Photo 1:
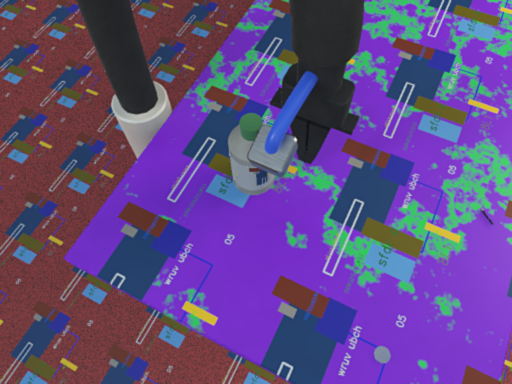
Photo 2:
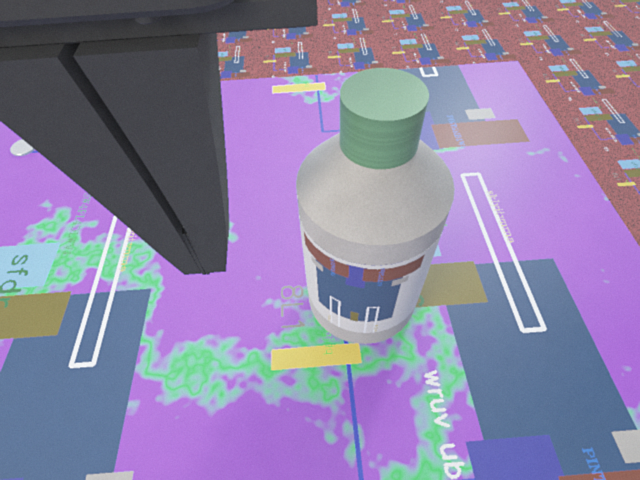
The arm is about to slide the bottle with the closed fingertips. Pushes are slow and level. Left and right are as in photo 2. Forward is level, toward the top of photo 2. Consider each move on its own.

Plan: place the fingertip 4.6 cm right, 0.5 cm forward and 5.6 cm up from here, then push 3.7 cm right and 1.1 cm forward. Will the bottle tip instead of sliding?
Yes

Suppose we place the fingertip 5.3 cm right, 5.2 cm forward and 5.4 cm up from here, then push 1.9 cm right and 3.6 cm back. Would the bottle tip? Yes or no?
Yes
